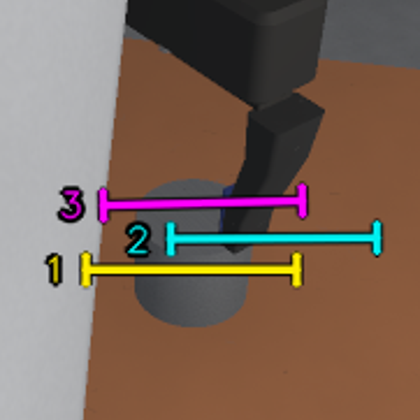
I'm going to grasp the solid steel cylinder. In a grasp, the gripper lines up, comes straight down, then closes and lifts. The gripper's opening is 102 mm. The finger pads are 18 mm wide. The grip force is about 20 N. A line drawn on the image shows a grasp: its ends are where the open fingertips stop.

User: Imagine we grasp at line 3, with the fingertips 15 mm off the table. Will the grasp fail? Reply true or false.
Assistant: true
